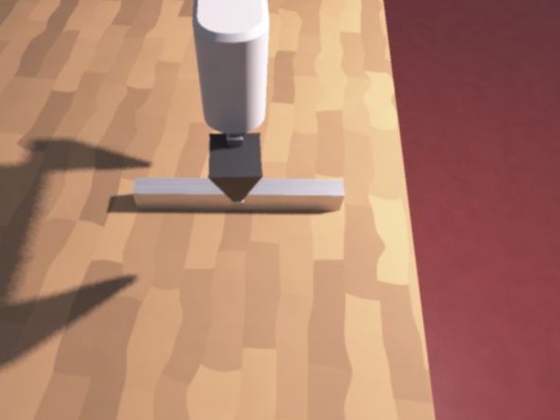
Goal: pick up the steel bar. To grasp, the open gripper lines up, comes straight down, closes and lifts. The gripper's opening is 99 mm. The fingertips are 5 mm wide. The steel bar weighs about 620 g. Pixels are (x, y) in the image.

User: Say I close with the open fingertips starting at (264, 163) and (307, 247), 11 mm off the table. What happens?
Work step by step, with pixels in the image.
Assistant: Way in: clear.
The fingers overlap it by 12 mm from their tips.
Width at the pads: 22 mm
Once gripped, the pads press on it about 25° from head-on.
Weight: about 620 g
Center of mass: (239, 194), 38 mm horizontally from the middle of where it's gripped
That's more twist than the pads can resist.
Answer: It swings in the fingers, since they grip too far from its center of mass.
